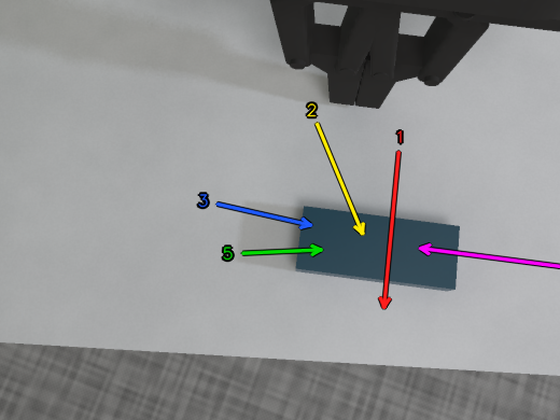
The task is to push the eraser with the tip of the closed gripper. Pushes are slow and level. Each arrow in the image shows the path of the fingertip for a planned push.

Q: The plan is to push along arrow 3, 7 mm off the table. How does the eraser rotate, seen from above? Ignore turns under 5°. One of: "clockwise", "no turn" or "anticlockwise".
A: no turn
